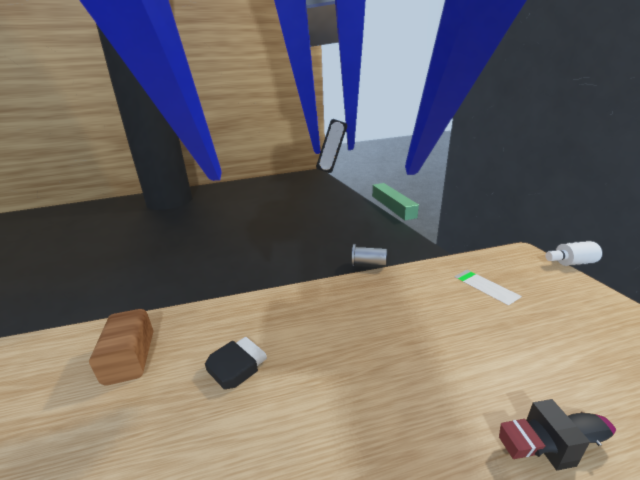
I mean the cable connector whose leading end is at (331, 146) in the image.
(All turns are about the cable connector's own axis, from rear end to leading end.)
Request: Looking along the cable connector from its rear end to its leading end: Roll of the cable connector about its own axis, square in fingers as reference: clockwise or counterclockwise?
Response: Counterclockwise
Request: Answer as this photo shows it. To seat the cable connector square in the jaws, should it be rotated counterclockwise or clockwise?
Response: Counterclockwise
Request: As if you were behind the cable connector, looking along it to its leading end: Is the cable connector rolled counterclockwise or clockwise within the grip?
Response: Counterclockwise
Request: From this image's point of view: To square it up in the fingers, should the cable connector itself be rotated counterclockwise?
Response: Yes
